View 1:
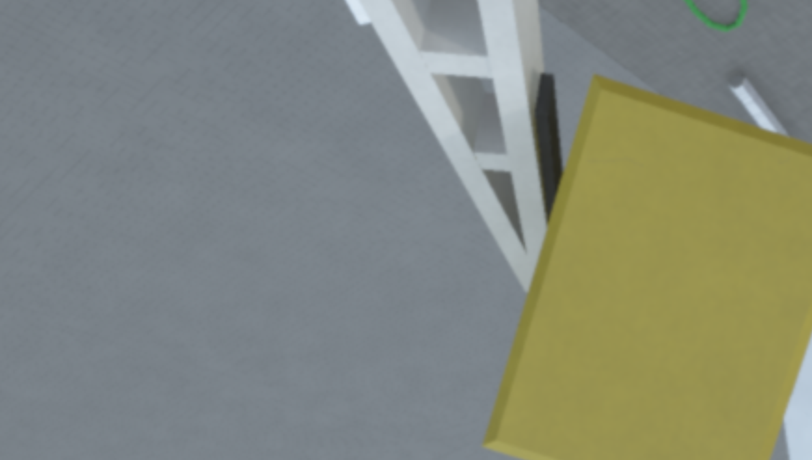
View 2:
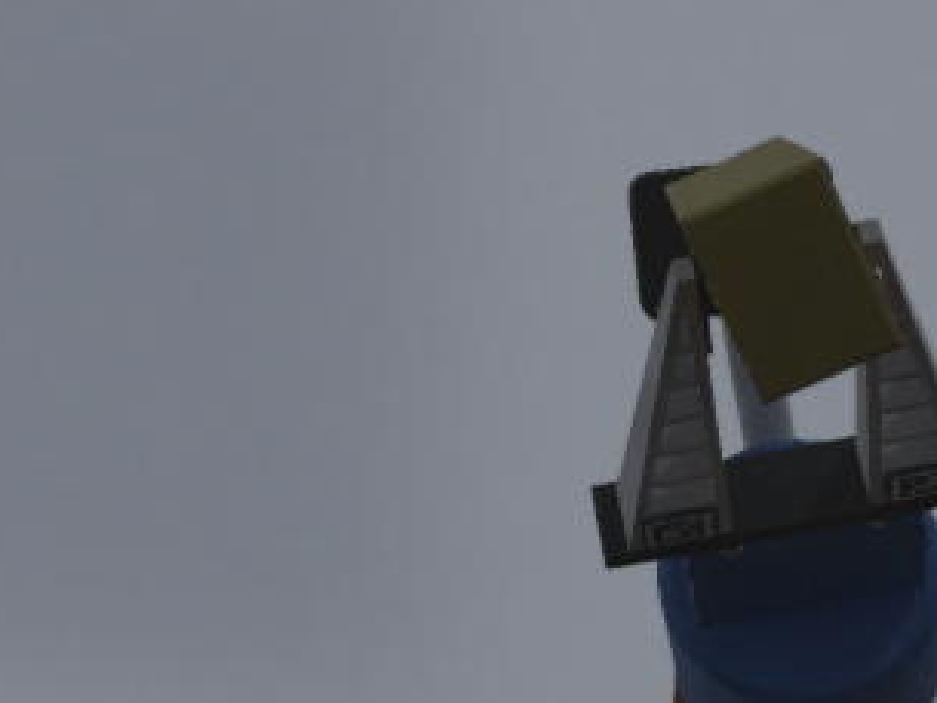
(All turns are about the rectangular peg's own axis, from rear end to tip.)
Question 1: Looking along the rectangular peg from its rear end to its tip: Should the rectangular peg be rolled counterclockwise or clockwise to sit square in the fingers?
counterclockwise
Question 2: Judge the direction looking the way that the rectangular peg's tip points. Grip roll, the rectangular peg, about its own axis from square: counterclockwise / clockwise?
clockwise
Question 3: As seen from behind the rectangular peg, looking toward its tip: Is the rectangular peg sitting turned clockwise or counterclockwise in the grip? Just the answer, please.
clockwise
